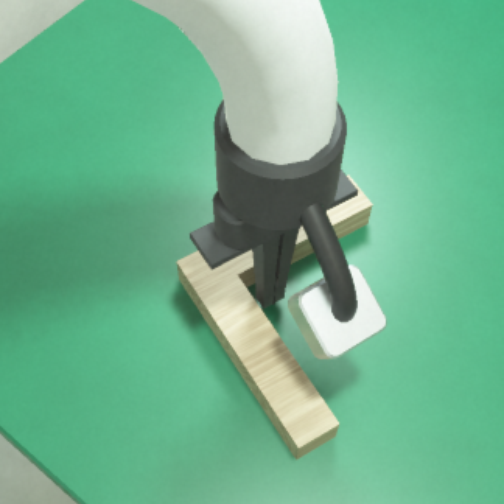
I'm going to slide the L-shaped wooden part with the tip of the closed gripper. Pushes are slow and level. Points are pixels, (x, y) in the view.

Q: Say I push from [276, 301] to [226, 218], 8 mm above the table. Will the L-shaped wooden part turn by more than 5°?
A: No
